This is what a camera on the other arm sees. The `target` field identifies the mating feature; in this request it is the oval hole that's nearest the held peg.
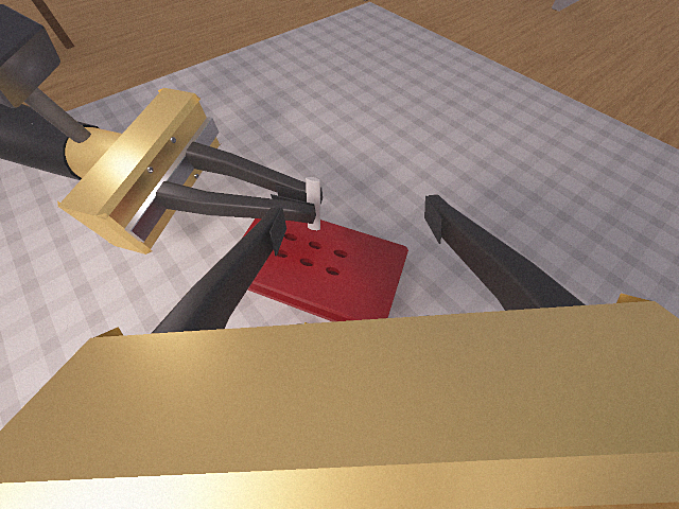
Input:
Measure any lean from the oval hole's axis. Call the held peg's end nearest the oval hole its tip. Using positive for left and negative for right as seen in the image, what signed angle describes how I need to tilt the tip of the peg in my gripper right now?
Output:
-5°
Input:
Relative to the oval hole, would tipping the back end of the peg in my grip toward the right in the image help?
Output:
No
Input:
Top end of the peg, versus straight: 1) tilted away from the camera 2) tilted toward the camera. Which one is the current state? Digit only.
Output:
1
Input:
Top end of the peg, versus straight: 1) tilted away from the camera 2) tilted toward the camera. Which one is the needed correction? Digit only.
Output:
2
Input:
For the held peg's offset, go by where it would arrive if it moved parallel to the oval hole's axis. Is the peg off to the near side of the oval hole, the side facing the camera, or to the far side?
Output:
far
